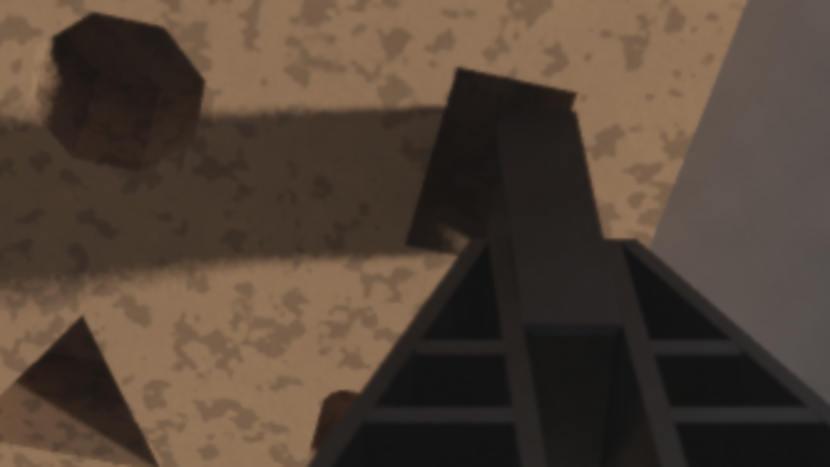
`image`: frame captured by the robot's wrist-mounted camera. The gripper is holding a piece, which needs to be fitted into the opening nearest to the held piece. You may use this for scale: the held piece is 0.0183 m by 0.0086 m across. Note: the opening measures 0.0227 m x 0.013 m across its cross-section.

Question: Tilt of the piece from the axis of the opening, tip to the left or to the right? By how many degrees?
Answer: 1.0 degrees left
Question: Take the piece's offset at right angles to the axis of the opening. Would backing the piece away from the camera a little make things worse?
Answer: Yes
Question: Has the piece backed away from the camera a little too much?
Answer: Yes
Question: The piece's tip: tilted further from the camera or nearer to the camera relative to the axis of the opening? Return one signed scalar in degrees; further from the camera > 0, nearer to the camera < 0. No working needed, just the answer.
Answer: -0.8
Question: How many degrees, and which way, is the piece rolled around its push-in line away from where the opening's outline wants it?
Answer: 12.8° counterclockwise.
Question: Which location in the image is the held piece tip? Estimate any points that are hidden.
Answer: [529, 181]
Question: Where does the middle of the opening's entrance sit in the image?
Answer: [488, 171]
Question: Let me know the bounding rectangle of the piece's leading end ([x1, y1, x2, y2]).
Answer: [491, 112, 569, 247]
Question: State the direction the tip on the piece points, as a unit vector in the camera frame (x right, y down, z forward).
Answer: [0.00, -0.60, 0.80]
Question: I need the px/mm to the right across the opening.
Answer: 9.3
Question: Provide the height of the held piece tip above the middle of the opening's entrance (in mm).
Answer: 0.3
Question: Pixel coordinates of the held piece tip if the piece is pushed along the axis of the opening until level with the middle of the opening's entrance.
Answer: [529, 180]
